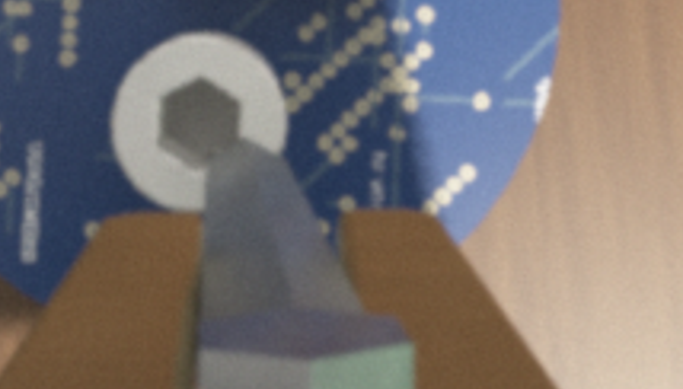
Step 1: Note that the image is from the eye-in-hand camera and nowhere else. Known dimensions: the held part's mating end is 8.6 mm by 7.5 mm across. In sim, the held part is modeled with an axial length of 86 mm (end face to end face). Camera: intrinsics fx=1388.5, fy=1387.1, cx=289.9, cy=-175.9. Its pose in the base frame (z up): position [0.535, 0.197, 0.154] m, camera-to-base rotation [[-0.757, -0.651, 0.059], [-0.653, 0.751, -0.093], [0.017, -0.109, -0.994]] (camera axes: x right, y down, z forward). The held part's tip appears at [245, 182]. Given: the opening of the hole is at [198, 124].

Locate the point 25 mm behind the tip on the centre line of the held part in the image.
[253, 222]

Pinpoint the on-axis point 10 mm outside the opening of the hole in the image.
[193, 136]

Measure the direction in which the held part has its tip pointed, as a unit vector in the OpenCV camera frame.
[-0.06, 0.13, 0.99]

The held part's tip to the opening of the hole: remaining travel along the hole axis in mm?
Unclear when looking along the axis: probably 0 to 14 mm. A look from the side would help.

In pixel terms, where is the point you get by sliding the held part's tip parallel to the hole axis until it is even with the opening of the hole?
[246, 174]

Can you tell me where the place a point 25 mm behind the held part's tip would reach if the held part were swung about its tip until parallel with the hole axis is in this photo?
[240, 230]

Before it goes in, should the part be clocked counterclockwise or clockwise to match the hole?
clockwise

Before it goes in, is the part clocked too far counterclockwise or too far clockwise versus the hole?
counterclockwise

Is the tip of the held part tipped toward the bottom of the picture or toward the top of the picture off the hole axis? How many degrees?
1 degree down

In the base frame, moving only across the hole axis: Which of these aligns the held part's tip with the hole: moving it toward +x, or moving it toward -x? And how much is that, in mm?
7 mm +x

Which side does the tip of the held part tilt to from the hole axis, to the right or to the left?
left

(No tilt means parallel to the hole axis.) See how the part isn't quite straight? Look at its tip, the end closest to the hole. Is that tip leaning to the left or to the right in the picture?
Left

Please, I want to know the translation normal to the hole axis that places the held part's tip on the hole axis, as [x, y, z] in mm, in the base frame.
[6.7, -0.6, 0.0]

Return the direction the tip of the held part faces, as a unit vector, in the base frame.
[0.01, 0.05, -1.00]

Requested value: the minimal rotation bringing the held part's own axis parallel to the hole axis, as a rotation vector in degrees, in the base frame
[-3, 1, 0]

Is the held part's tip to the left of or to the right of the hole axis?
right

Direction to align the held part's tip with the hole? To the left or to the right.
left

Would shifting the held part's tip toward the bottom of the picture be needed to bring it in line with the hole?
no

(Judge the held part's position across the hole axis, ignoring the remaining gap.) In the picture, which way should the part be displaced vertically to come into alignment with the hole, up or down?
Up

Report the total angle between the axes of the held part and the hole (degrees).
3
